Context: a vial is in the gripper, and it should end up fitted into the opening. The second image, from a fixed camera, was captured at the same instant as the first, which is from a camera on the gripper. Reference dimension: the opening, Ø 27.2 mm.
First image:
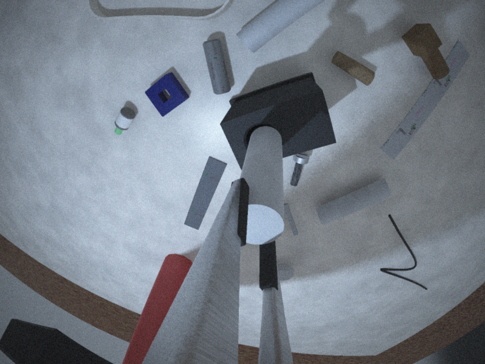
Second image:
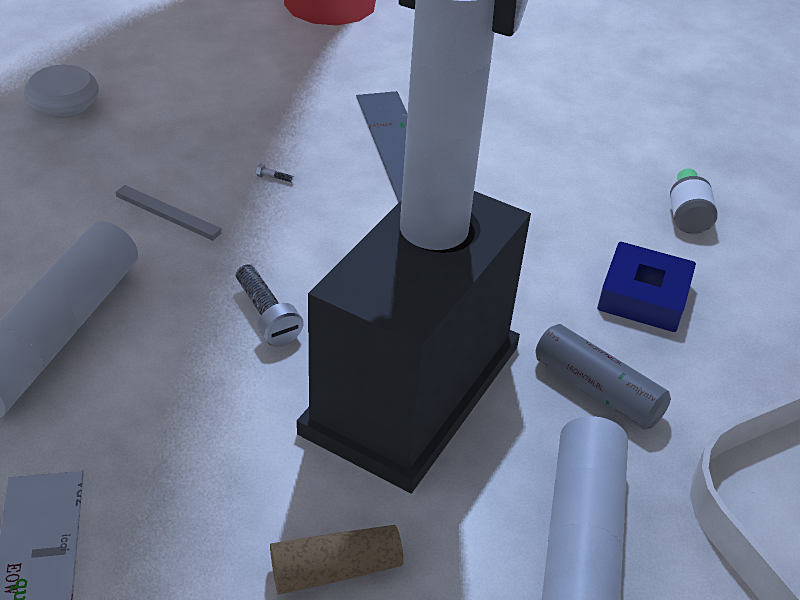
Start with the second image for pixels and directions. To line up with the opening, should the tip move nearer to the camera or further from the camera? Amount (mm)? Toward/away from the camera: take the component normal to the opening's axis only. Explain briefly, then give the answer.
The second image: tip at (434, 229), opening at (440, 226)
The first image: tip at (265, 140), opening at (261, 140)
Let g be the gap along the axis, d the offset away from the second image's camera, and s the offset to the right in the second image
s ≈ -2.4 mm
In the second image it looks -1.4 mm out along the axis: 0.78 g + 0.63 d = -1.4
In the first image it looks 3.3 mm across the axis (right is positive): -0.6 d - 0.8 s = 3.3
Solving: g = 0.1 mm, d = -2.3 mm
Final answer: further, 2.3 mm
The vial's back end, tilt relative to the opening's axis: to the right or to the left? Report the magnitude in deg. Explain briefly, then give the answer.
Tip at (434, 229)
50 mm back along its center line: (445, 119)
If it were straight, that would be at (444, 119)
The difference has a component of 0.1 px to the right
At about 2.83 px/mm, that's 0.1 / 2.83 = 0.0 mm
Its back end leans asin(0.0 / 50) = 0° that way
Final answer: 0 deg
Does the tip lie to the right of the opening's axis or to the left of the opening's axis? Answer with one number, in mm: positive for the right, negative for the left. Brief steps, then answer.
Tip at (434, 229), opening at (440, 226)
Gap along the axis ≈ 0.2 mm
Pushed straight in, it lands at (434, 229)
Its miss has a component of 6.2 px to the left
Scale that way ≈ 2.58 px/mm
Offset = 6.2 / 2.58 = 2.4 mm
Final answer: -2.4
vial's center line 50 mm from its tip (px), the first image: (262, 170)
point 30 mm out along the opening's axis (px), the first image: (259, 156)
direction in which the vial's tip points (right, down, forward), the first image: [0.13, -0.55, 0.83]
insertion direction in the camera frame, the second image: [-0.05, 0.72, 0.69]
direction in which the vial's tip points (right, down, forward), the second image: [-0.05, 0.72, 0.69]
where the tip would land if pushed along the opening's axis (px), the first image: (265, 140)
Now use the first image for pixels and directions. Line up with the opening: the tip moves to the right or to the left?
left
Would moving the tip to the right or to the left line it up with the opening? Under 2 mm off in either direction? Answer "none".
left
